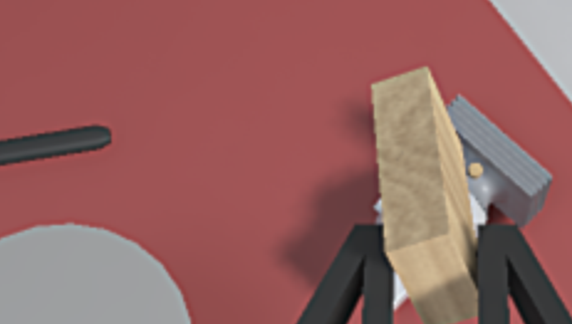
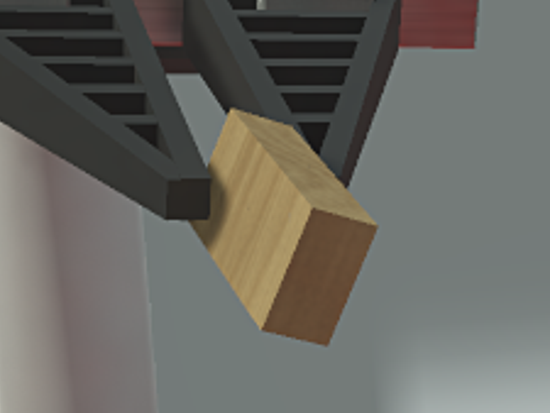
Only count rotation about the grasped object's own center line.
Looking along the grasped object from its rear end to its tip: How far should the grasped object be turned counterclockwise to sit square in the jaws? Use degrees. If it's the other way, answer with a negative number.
-19

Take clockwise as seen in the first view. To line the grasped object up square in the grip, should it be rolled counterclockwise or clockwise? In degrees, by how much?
clockwise, 19°

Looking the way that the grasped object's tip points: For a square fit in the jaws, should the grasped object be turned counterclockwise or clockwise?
clockwise

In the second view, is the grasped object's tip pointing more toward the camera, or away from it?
toward
